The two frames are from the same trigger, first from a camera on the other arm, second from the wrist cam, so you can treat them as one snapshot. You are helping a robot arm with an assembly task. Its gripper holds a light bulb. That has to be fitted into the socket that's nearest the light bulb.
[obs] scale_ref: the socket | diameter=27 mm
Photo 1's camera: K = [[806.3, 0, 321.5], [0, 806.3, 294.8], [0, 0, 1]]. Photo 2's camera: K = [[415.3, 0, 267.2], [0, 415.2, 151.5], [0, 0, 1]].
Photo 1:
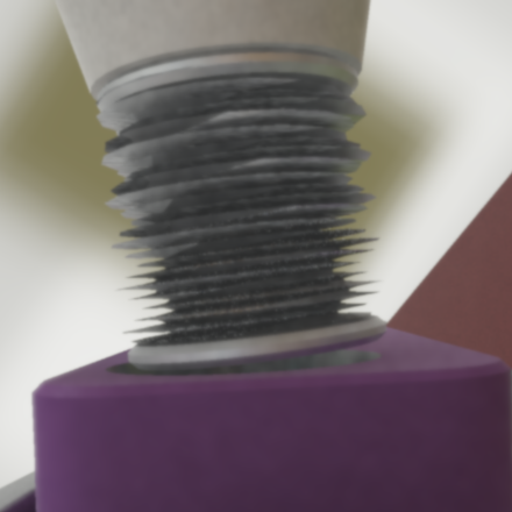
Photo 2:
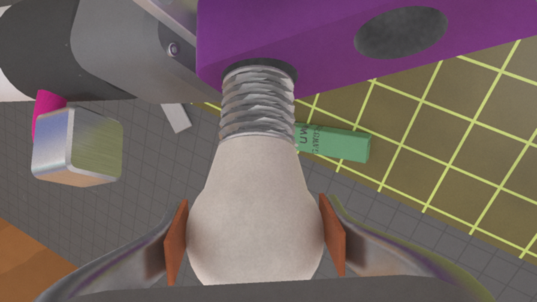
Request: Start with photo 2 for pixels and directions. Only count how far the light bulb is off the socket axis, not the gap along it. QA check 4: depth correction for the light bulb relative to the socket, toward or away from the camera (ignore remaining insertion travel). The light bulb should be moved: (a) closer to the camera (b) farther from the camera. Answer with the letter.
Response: a

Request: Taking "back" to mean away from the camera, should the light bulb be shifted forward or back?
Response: forward

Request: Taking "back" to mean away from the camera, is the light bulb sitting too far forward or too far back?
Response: too far back

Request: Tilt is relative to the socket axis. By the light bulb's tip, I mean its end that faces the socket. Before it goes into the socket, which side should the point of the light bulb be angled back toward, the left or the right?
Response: It should be angled back toward the left.

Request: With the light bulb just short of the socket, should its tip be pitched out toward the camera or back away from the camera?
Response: Out toward the camera
